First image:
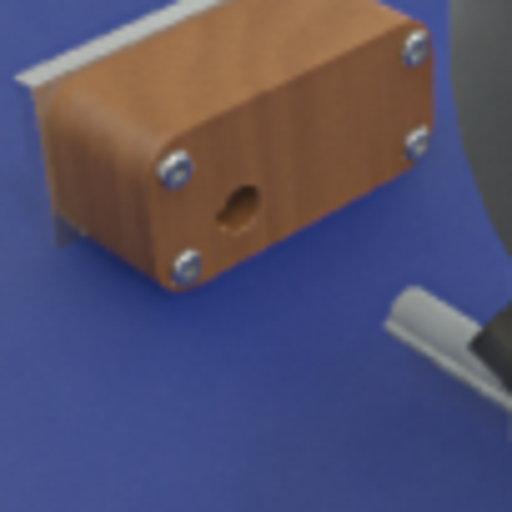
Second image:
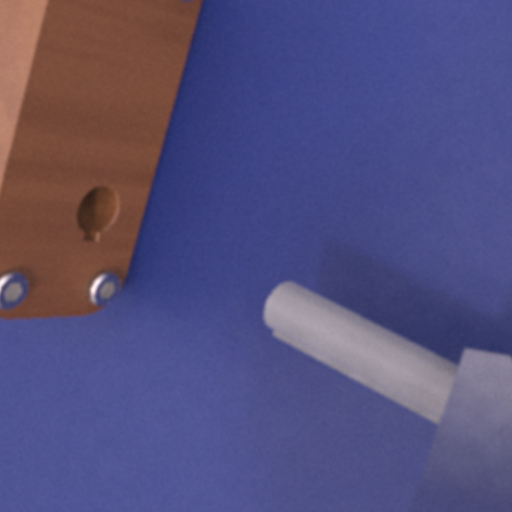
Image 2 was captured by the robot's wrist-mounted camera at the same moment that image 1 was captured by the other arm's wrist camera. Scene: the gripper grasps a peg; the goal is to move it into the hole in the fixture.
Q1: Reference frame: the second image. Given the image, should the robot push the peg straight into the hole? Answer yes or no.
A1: No. Turn the peg 16.0 degrees clockwise, as seen from its rear end. Move the peg 1 mm toward the top of the picture. Then guide it straight in.
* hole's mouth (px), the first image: (242, 209)
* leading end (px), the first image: (406, 308)
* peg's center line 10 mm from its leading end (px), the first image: (449, 336)
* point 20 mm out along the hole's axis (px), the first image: (320, 256)
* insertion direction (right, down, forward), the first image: [-0.67, -0.45, 0.59]
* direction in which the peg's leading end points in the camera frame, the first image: [-0.65, -0.47, 0.60]
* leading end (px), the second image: (279, 303)
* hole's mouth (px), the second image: (98, 210)
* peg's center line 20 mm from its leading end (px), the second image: (383, 357)
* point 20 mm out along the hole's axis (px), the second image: (183, 250)
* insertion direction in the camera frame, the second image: [-0.83, -0.35, 0.43]
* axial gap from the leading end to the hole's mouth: 41 mm
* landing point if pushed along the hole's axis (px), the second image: (94, 214)
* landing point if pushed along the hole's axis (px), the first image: (238, 207)
